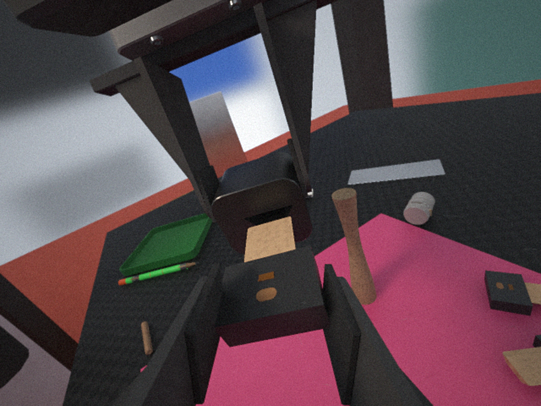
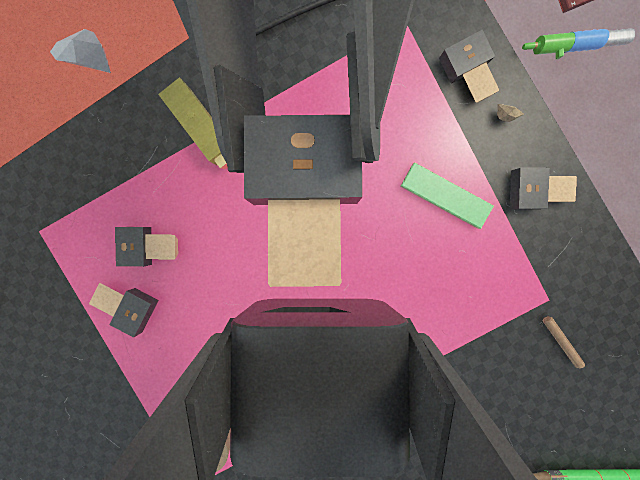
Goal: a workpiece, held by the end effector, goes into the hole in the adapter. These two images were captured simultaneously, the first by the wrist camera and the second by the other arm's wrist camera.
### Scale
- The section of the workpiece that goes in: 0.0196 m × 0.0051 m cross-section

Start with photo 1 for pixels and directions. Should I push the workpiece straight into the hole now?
Yes. It's lined up and straight, so guide it straight in.
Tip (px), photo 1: [270, 226]
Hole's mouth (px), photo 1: [270, 217]
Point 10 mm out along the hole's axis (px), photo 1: [270, 231]
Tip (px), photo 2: [305, 285]
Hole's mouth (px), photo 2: [306, 309]
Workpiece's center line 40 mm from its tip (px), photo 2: [303, 143]
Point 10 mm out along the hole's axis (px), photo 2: [306, 273]
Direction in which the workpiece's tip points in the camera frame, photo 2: [0.01, 1.00, -0.04]
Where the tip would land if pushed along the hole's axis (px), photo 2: [305, 309]
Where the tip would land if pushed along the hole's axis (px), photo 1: [270, 217]
